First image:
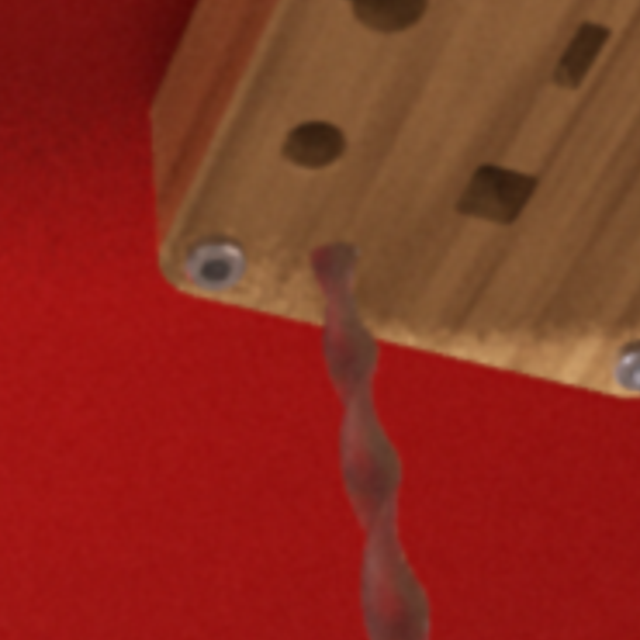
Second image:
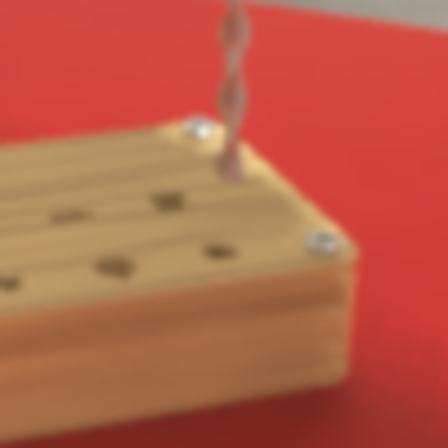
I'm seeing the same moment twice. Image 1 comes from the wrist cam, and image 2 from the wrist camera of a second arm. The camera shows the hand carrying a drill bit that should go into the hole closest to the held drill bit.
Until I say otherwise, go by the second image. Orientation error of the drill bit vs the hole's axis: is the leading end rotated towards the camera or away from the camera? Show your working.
If it were straight, the drill bit would be seen about 66° from end-on
It's seen about 62° from end-on
Its back end leans 66 - 62 = 4° towards the camera, so its leading end points away from the camera
=> away
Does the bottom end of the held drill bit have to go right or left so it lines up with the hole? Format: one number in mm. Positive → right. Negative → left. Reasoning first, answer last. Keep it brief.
Leading end at (228, 177), hole at (220, 251)
Gap along the axis ≈ 12.4 mm
Pushed straight in, it lands at (224, 249)
Its miss has a component of 3.7 px right
Scale that way ≈ 6.36 px/mm
Offset = 3.7 / 6.36 = 0.6 mm
=> -0.6
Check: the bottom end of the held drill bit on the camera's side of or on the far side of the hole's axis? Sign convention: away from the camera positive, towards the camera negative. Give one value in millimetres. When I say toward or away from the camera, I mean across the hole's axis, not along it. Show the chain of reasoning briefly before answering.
The second image: leading end at (228, 177), hole at (220, 251)
The first image: leading end at (334, 252), hole at (314, 147)
Let g be the gap along the axis, d the offset away from the second image's camera, and s the offset to the right in the second image
s ≈ 0.6 mm
In the second image it looks 11.4 mm out along the axis: 0.9 g + 0.44 d = 11.4
In the first image it looks -0.1 mm across the axis (right is positive): 0.54 d - 0.84 s = -0.1
Solving: g = 12.3 mm, d = 0.7 mm
=> 0.7
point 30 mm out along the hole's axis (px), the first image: (368, 416)
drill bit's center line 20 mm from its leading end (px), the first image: (367, 441)
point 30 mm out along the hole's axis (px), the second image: (230, 73)
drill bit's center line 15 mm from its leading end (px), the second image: (232, 90)
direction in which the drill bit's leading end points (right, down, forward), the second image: [0.03, 0.84, 0.53]
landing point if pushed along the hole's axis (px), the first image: (314, 154)
